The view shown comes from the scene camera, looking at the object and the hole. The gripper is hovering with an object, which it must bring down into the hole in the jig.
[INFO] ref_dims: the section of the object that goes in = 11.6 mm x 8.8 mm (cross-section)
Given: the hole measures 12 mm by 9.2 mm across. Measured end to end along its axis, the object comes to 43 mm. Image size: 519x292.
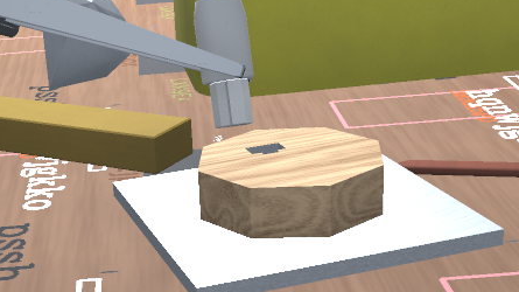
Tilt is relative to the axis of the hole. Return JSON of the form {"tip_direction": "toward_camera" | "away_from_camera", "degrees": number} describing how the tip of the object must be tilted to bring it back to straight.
{"tip_direction": "away_from_camera", "degrees": 20}

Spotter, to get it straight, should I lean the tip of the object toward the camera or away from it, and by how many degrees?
Away from the camera, 20°

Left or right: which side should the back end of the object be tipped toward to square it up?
Right

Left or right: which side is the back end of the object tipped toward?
Left

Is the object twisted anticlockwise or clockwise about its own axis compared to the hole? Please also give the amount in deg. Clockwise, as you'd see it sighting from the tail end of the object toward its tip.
anticlockwise, 2°

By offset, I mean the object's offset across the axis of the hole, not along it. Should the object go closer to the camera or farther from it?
Closer

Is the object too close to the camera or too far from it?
Too far
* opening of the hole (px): (265, 148)
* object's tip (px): (234, 125)
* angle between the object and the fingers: 64°
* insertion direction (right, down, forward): [0.08, 0.90, 0.43]
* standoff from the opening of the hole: 4.6 mm
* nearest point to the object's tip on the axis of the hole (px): (264, 135)
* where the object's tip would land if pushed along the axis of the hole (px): (234, 138)
